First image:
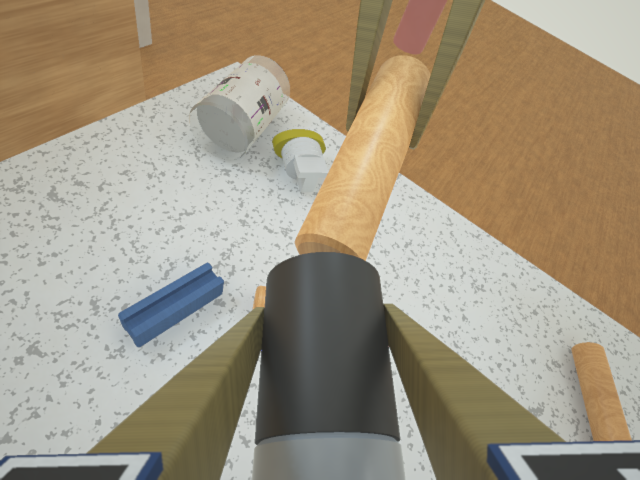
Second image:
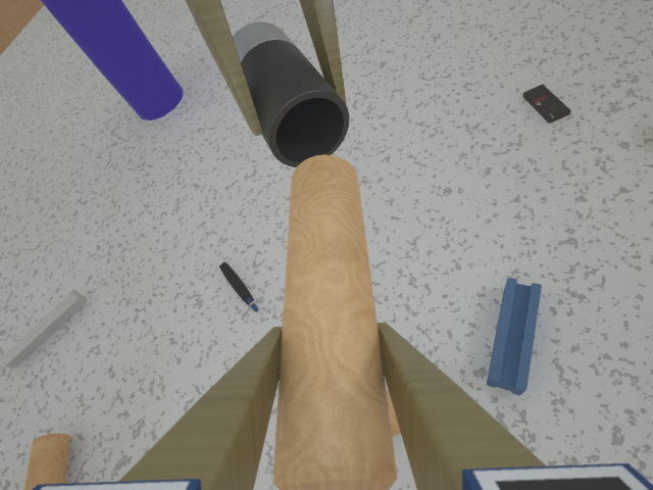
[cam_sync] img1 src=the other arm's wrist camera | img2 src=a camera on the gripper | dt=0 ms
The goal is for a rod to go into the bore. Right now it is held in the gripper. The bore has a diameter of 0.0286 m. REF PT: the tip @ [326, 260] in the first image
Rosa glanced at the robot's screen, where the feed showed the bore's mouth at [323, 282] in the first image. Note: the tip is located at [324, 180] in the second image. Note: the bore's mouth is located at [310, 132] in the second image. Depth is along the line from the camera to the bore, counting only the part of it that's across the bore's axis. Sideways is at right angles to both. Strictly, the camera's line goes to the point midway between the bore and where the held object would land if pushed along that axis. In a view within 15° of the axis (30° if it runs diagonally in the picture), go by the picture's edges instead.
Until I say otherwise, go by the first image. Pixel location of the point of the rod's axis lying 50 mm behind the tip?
[370, 158]

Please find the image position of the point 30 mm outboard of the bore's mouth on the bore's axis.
[321, 206]

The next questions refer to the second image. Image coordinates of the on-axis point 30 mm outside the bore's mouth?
[344, 180]

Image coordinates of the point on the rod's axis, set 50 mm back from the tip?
[328, 283]

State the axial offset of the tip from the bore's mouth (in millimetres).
15.3 mm

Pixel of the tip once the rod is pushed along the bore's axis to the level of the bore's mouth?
[309, 157]

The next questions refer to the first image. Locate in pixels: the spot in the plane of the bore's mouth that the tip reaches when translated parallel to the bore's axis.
[327, 299]

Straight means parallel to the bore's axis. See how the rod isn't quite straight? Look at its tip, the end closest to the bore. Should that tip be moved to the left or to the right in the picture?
Right

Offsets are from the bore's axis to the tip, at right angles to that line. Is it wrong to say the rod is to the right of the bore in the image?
No

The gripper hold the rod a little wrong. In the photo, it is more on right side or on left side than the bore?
Right side

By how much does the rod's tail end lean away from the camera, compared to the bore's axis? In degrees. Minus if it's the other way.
-6

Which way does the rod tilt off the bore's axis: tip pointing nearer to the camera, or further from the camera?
Further

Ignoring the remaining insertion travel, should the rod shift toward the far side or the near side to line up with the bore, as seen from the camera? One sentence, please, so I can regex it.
It should shift toward the near side.

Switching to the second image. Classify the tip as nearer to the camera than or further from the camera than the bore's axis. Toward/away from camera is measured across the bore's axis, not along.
Further

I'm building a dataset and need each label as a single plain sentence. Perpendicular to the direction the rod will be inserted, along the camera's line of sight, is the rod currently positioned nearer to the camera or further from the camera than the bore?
It is positioned further from the camera.

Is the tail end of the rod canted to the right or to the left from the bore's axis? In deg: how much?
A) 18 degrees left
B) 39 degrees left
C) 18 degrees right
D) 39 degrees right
A

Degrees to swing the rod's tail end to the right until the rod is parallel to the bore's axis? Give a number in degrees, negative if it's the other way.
18
